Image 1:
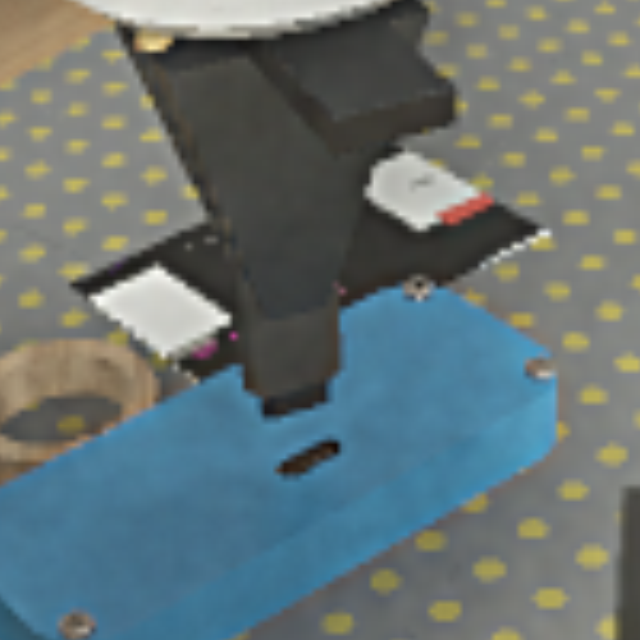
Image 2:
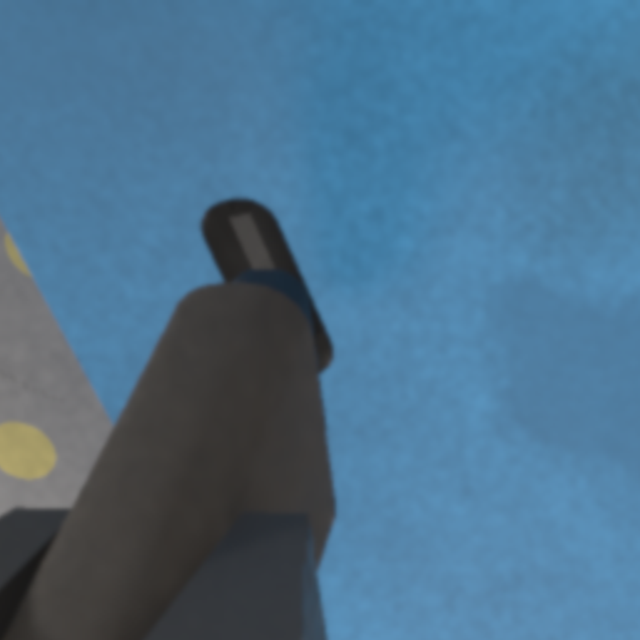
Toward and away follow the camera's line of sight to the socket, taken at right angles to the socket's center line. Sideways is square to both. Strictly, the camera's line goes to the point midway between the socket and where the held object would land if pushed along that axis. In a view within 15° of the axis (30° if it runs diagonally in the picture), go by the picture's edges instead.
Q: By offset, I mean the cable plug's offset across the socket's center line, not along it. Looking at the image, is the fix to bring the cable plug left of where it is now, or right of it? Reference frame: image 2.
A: The fix is to bring it left.

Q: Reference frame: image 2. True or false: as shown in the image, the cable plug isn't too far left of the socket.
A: True

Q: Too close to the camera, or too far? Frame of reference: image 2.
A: Too close.

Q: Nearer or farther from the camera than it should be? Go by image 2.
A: nearer

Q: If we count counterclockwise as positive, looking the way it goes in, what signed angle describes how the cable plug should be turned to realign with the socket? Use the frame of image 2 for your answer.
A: 15°

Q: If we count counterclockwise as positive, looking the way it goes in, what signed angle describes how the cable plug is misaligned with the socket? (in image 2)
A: -15°

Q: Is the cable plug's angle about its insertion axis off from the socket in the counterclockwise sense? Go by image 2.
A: No.
